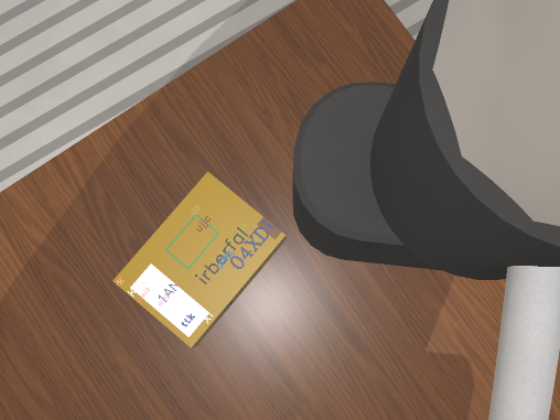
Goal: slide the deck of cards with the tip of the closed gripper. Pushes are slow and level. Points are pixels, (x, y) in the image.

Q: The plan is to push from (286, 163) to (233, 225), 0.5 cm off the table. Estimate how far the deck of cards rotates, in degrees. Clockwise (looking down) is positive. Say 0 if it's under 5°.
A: 0
